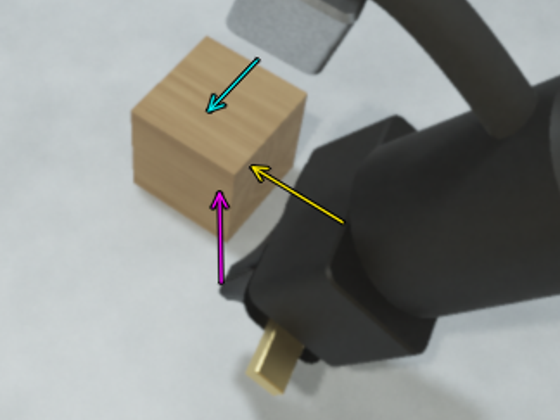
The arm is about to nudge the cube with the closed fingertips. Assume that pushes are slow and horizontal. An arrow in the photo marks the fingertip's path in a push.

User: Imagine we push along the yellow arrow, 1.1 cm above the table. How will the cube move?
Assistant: It slides, and turns counterclockwise by about 10° (seen from above).
